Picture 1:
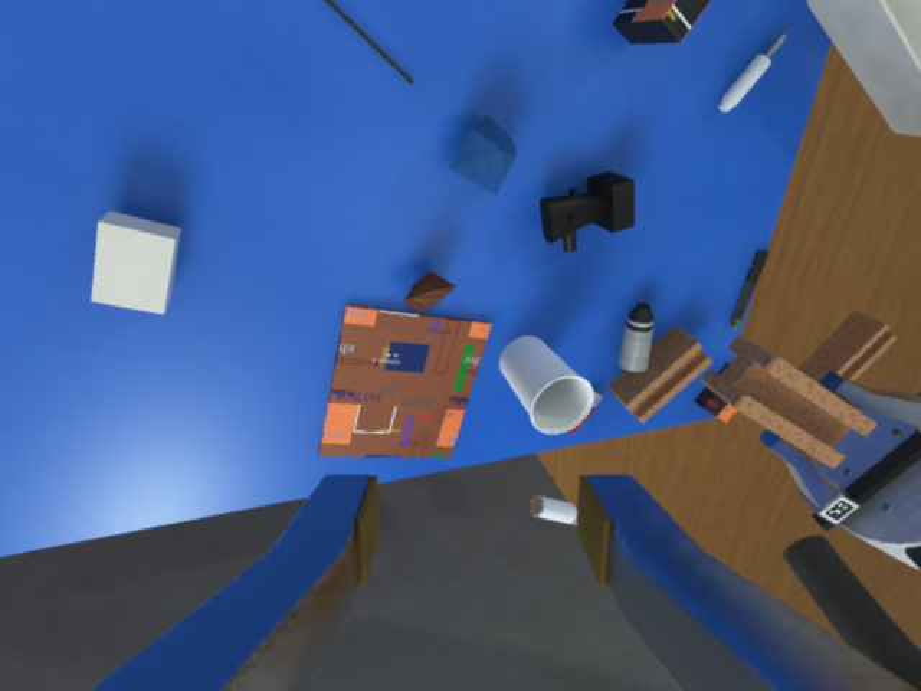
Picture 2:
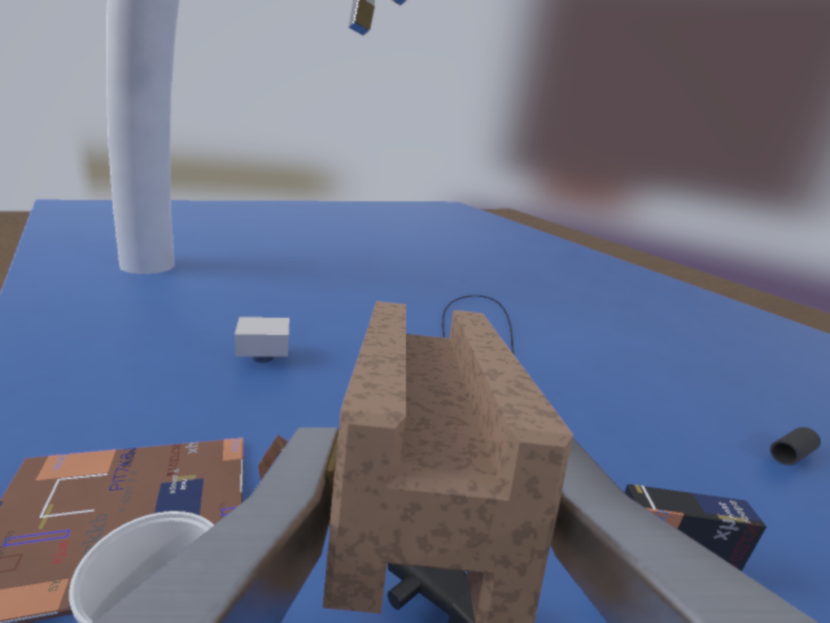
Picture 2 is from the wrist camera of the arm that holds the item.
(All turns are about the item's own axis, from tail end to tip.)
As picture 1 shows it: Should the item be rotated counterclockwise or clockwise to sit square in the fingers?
Clockwise
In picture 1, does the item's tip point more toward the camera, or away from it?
Toward
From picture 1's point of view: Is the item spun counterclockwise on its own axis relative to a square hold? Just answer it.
Yes
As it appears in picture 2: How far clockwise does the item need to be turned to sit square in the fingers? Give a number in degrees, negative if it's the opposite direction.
-7
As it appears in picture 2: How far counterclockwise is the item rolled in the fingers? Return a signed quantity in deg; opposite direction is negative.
-7
